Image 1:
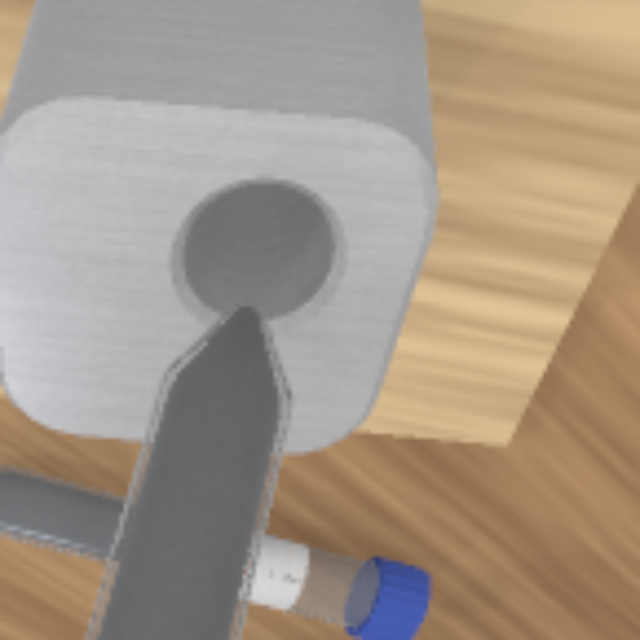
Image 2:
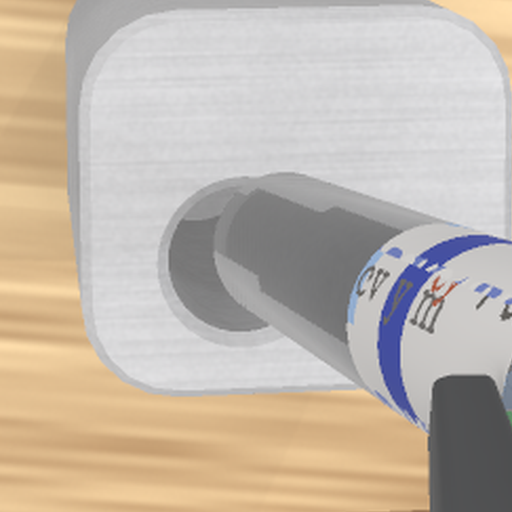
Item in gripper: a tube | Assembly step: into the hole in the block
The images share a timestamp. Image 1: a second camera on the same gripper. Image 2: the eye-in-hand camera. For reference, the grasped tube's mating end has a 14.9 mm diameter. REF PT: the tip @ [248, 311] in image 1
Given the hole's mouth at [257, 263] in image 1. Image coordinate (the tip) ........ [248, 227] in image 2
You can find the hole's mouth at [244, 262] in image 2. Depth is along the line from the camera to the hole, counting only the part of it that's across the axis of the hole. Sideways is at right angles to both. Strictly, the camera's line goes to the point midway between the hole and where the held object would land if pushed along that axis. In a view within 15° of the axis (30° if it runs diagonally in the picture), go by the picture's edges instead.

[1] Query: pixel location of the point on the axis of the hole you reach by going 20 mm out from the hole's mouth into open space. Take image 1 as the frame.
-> [250, 383]

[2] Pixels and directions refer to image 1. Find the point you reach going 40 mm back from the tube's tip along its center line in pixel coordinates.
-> [173, 600]

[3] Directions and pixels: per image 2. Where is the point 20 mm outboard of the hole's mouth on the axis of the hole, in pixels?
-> [273, 321]

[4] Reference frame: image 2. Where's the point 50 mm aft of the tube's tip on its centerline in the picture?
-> [420, 312]

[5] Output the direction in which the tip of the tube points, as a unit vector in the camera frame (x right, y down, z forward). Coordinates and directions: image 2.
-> [-0.21, 0.07, 0.98]

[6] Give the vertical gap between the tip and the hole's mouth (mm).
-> 2.2 mm

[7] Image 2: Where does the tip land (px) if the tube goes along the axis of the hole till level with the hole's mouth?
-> [245, 222]

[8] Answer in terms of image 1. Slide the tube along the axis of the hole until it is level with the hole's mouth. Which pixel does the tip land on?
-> [248, 299]

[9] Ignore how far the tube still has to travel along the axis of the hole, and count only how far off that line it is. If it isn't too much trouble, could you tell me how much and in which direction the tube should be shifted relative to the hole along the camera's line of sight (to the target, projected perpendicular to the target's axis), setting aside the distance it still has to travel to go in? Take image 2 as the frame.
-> 4.0 mm away from the camera

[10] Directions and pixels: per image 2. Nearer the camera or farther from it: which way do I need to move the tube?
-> Farther from it.

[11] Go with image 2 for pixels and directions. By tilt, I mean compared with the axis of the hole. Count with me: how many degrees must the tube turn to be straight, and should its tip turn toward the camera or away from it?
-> 4 degrees, toward the camera.

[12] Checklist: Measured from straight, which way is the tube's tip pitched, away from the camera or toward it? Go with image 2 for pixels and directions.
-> The tip is pitched 4° away from the camera.

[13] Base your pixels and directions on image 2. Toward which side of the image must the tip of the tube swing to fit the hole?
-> Right

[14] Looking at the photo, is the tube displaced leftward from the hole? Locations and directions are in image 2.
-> No

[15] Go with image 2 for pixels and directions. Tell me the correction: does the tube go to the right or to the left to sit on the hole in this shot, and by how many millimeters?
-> To the left, 2.2 millimeters

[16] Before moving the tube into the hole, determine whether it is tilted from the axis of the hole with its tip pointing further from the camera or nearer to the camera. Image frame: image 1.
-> nearer

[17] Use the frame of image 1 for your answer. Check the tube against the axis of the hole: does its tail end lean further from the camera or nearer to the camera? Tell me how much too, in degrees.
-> further, 7 deg
